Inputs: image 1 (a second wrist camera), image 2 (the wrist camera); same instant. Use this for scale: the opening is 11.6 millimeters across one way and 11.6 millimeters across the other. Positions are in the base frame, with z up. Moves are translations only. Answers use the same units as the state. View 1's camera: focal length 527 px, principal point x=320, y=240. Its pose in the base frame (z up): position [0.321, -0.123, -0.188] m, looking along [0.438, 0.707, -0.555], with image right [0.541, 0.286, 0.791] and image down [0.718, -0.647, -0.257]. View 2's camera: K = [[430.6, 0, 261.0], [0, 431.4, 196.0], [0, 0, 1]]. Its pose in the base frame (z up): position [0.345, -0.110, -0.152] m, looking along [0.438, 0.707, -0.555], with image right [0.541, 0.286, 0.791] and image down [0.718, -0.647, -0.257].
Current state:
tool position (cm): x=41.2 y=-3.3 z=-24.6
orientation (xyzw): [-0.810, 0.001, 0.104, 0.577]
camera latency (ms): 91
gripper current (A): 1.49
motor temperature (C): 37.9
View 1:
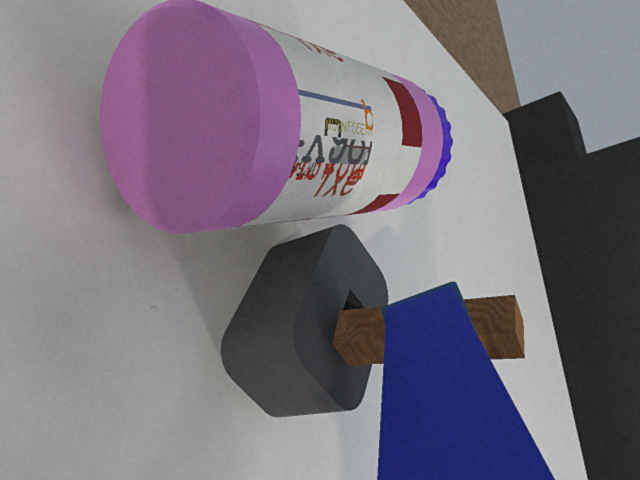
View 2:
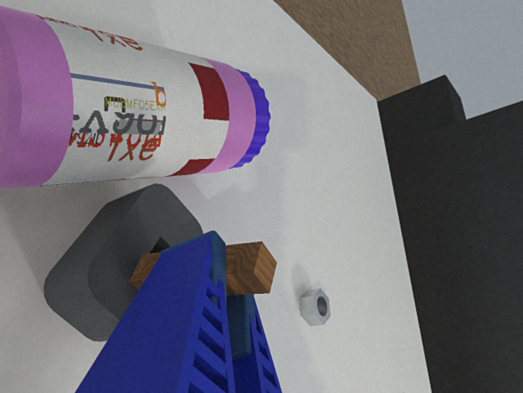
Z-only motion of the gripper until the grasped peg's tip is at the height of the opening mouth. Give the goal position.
x=41.2 y=-3.3 z=-24.7

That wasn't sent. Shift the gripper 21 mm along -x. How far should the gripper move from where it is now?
x=-2.1 y=0.0 z=0.0
